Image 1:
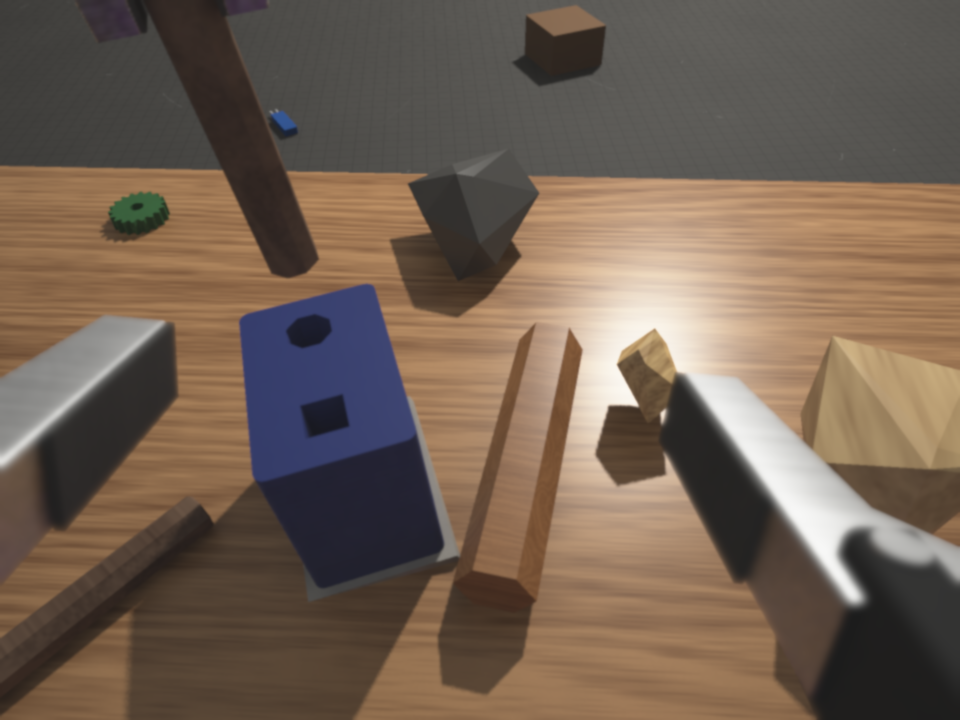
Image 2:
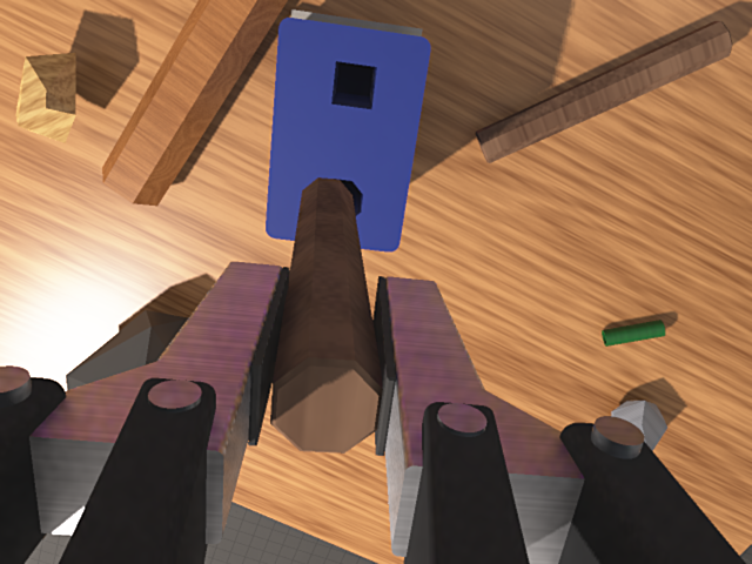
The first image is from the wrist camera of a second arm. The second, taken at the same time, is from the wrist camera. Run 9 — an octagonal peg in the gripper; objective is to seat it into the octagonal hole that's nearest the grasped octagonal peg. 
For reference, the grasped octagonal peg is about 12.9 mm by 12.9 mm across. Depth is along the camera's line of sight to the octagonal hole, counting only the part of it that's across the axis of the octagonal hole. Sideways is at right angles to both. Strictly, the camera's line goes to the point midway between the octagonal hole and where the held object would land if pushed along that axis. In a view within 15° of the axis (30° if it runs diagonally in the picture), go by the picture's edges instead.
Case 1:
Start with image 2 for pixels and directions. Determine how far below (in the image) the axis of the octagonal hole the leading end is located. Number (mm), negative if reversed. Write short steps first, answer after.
Leading end at (326, 202), octagonal hole at (340, 200)
Gap along the axis ≈ 32.0 mm
Pushed straight in, it lands at (331, 174)
Its miss has a component of 26.3 px toward the top of the picture
Scale that way ≈ 3.15 px/mm
Offset = 26.3 / 3.15 = 8.3 mm
Answer: -8.3

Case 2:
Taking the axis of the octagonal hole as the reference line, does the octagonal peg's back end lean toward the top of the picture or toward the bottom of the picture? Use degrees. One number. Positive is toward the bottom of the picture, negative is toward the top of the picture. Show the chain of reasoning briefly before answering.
Leading end at (326, 202)
50 mm back along its center line: (326, 272)
If it were straight, that would be at (312, 274)
The difference has a component of 2.3 px toward the top of the picture
At about 5.05 px/mm, that's 2.3 / 5.05 = 0.5 mm
Its back end leans asin(0.5 / 50) = 1° that way, so its leading end points toward the bottom of the picture
Answer: -1

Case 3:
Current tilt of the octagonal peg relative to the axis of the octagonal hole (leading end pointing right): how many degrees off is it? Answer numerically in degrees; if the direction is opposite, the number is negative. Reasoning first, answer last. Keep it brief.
Leading end at (326, 202)
50 mm back along its center line: (326, 272)
If it were straight, that would be at (312, 274)
The difference has a component of 14.0 px right
At about 5.45 px/mm, that's 14.0 / 5.45 = 2.6 mm
Its back end leans asin(2.6 / 50) = 3° that way, so its leading end points left
Answer: -3

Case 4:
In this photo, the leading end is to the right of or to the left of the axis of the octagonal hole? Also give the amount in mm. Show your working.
Leading end at (326, 202), octagonal hole at (340, 200)
Gap along the axis ≈ 32.0 mm
Pushed straight in, it lands at (331, 174)
Its miss has a component of 8.5 px left
Scale that way ≈ 3.21 px/mm
Offset = 8.5 / 3.21 = 2.6 mm
Answer: 2.6 mm left
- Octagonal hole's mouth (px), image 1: (308, 330)
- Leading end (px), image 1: (294, 262)
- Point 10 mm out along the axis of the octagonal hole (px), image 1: (299, 307)
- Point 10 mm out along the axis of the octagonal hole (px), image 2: (339, 209)
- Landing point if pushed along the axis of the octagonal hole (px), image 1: (324, 345)
